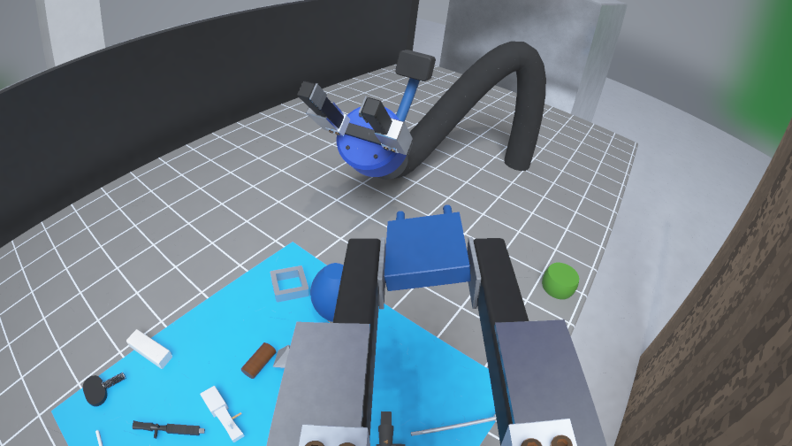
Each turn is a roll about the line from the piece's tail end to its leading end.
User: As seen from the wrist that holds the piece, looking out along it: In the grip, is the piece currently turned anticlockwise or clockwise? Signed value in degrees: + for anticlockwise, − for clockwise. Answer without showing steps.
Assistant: 9
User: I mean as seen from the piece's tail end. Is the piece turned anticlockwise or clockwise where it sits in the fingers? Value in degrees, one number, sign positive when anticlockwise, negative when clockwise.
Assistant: 9
